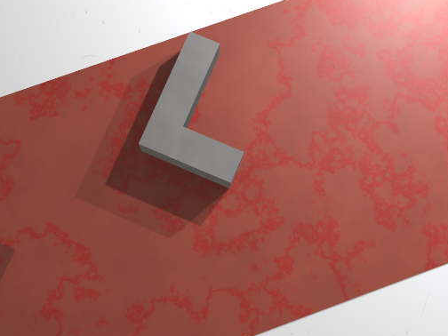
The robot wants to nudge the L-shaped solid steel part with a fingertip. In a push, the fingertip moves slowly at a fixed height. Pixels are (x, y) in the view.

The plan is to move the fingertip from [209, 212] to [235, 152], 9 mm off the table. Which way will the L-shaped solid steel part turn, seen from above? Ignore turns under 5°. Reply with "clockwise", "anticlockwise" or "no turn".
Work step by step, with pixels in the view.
In the view, it goes mostly up.
The center of mass is at [189, 118].
The push's line passes right of the center of mass.
Pushing up, right of the center of mass, turns it counterclockwise.
Answer: anticlockwise
